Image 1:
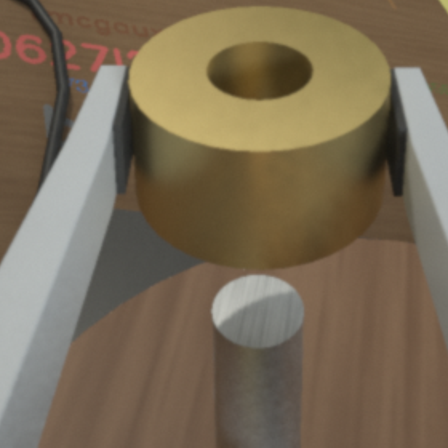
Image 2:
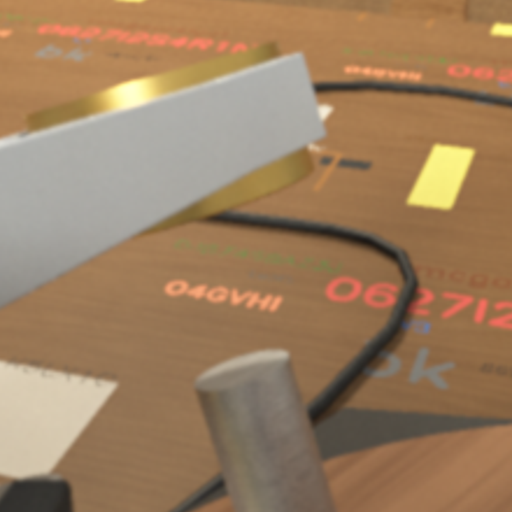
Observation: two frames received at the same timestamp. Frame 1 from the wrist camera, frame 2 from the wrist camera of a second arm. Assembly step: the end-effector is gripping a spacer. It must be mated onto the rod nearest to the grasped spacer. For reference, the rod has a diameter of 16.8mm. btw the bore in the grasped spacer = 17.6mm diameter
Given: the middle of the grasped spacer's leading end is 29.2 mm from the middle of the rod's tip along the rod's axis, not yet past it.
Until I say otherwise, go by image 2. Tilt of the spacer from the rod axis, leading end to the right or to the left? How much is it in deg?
0.1 degrees left
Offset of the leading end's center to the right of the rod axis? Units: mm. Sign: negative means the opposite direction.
0.4
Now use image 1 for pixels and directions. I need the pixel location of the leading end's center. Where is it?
x=260, y=178
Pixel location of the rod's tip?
x=258, y=309
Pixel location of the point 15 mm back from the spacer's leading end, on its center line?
x=259, y=105
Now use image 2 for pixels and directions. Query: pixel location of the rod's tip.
x=241, y=369
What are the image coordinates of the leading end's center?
x=191, y=205
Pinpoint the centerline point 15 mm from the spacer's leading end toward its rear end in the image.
x=164, y=118
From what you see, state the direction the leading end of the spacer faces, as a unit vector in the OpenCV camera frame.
[0.28, 0.95, 0.13]
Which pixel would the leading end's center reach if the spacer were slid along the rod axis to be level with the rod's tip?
x=243, y=369
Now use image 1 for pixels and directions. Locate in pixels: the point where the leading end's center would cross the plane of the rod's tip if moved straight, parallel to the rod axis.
x=259, y=309
